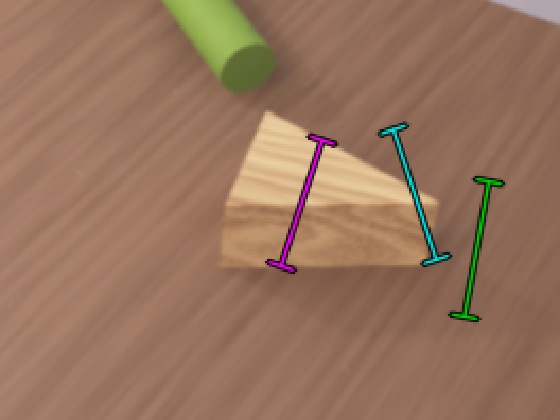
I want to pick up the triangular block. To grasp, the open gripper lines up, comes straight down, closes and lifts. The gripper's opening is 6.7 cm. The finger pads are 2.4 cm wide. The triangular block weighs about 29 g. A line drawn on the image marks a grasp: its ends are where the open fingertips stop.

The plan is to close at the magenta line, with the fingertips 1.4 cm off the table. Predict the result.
It's held firmly, and lifts cleanly.
